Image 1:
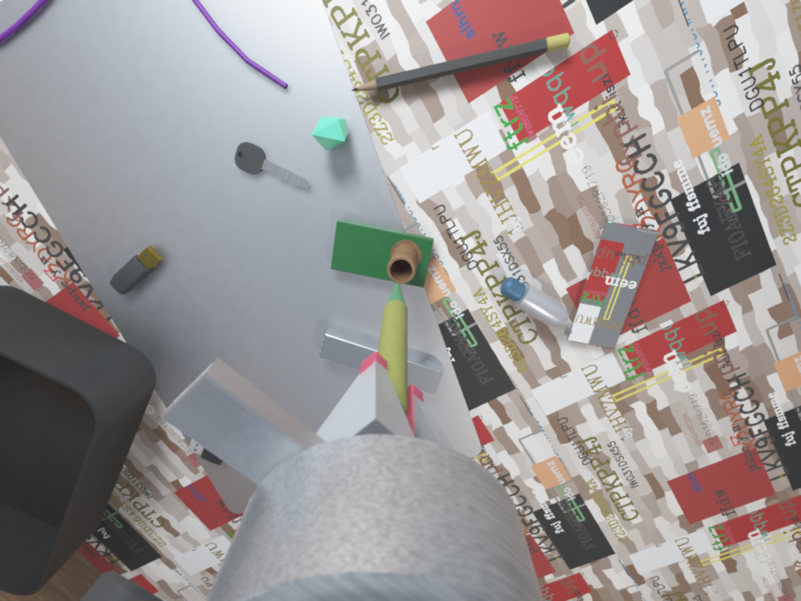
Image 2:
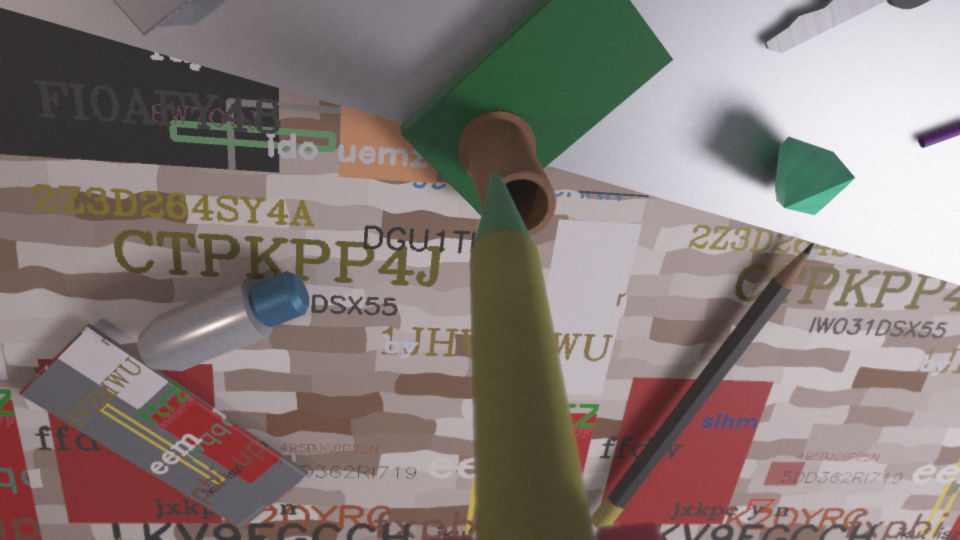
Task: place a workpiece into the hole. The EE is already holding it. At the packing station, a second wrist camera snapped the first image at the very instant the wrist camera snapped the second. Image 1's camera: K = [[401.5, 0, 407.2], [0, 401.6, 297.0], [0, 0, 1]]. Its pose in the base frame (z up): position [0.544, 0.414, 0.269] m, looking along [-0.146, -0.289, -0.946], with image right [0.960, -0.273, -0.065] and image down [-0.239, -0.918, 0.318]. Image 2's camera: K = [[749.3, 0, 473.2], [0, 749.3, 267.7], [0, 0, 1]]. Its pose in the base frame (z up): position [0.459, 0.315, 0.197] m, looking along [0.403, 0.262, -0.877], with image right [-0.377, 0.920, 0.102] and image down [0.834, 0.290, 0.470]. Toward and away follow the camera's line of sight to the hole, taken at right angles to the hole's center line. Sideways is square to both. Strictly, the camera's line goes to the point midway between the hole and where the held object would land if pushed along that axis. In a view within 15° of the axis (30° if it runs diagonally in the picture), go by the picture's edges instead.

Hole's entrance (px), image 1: x=401, y=270
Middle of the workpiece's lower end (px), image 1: x=397, y=284
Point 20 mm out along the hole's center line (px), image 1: x=398, y=279
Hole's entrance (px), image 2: x=519, y=206
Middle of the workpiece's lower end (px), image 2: x=495, y=177
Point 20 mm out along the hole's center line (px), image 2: x=535, y=246
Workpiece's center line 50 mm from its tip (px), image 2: x=508, y=299
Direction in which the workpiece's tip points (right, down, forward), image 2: [-0.02, -0.49, 0.87]
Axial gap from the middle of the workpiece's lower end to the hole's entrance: 0.2 mm
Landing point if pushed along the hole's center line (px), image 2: x=495, y=176
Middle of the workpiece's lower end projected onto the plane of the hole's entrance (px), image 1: x=397, y=284
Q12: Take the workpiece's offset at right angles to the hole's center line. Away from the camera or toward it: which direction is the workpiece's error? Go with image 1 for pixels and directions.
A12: Away from the camera.
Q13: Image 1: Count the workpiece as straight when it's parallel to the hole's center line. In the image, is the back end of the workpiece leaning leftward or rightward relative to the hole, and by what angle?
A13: Rightward, 5°
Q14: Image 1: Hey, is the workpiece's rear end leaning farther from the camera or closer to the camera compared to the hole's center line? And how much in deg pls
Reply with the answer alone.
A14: Farther, 2 deg
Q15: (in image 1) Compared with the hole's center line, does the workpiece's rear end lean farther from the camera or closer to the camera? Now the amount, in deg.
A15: Farther, 2 deg
